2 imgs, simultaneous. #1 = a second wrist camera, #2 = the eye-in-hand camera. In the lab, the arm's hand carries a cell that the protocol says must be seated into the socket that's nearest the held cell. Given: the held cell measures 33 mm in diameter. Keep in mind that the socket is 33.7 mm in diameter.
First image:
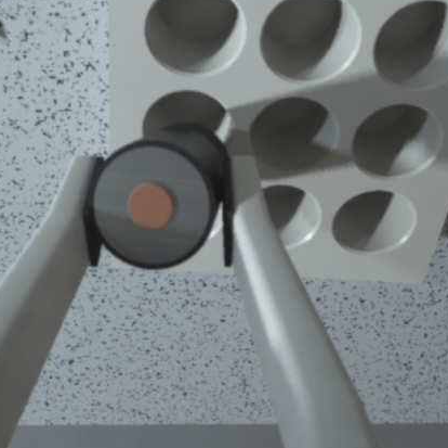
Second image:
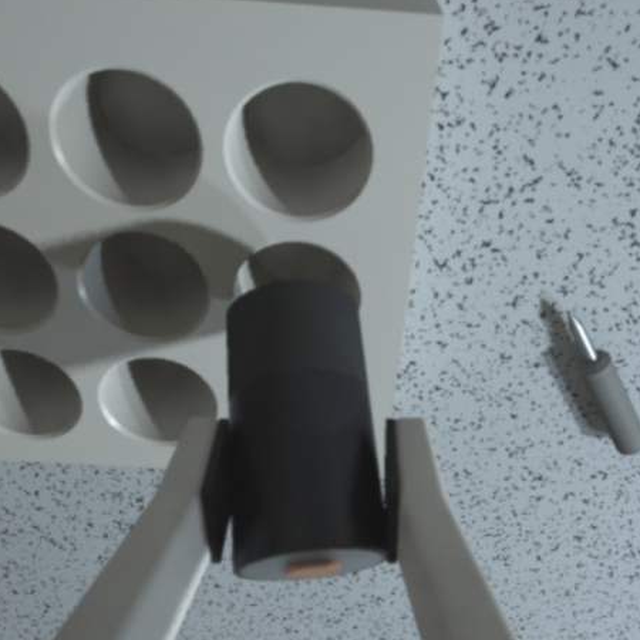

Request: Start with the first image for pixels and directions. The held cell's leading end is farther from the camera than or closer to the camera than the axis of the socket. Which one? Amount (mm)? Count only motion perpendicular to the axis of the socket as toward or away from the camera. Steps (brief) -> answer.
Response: The first image: tip at (185, 167), socket at (188, 130)
The second image: tip at (292, 314), socket at (295, 298)
Let g be the gap along the axis, d the offset away from the first image's camera, and s the offset to the right in the first image
s ≈ -0.5 mm
In the first image it looks 13.2 mm out along the axis: 0.53 g + 0.85 d = 13.2
In the second image it looks 4.2 mm out along the axis: 0.54 g - 0.84 d + 0.1 s = 4.2
Solving: g = 16.3 mm, d = 5.4 mm
Final answer: 5.4 mm farther
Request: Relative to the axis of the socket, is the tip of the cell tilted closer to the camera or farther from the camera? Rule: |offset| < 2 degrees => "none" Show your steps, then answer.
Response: Tip at (185, 167)
50 mm back along its center line: (159, 196)
If it were straight, that would be at (180, 271)
The difference has a component of 60.2 px closer to the camera
At about 2.76 px/mm, that's 60.2 / 2.76 = 21.8 mm
Its rear end leans asin(21.8 / 50) = 26° that way, so its tip points farther from the camera
Final answer: Farther
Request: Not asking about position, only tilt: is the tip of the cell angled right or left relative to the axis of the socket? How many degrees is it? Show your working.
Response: Tip at (185, 167)
50 mm back along its center line: (159, 196)
If it were straight, that would be at (180, 271)
The difference has a component of 24.2 px left
At about 3.61 px/mm, that's 24.2 / 3.61 = 6.7 mm
Its rear end leans asin(6.7 / 50) = 8° that way, so its tip points right
Final answer: 8 degrees right
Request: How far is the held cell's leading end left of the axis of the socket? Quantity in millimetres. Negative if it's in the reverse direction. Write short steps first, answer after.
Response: Tip at (185, 167), socket at (188, 130)
Gap along the axis ≈ 16.3 mm
Pushed straight in, it lands at (186, 142)
Its miss has a component of 1.4 px left
Scale that way ≈ 2.57 px/mm
Offset = 1.4 / 2.57 = 0.5 mm
Final answer: +0.5
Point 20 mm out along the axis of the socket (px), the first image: (187, 160)
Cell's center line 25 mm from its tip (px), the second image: (300, 407)
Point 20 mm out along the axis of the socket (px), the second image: (289, 341)
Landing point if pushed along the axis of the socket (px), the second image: (297, 281)
